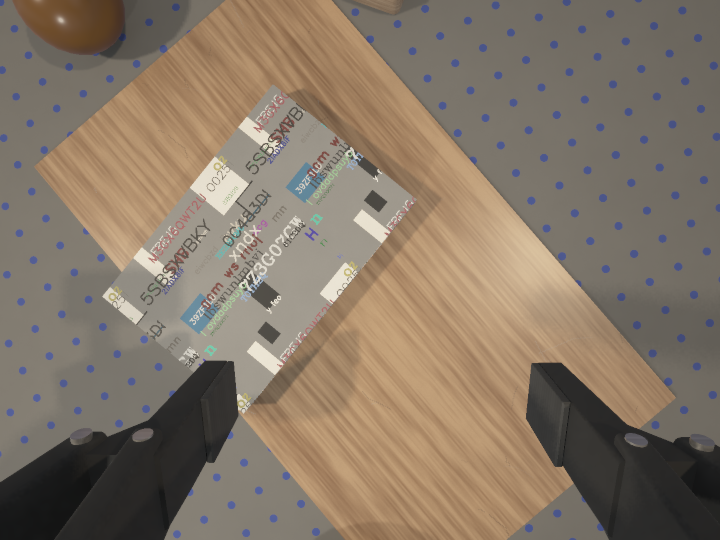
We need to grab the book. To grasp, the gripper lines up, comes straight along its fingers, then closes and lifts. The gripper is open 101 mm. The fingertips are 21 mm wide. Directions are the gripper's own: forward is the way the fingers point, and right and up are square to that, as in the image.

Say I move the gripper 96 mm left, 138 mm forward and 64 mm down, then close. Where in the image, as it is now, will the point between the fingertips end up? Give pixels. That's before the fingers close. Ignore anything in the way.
(239, 367)

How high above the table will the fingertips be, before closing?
8 mm

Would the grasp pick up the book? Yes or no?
No

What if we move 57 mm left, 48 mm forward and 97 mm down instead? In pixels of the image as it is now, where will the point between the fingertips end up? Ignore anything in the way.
(266, 508)

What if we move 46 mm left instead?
(248, 388)
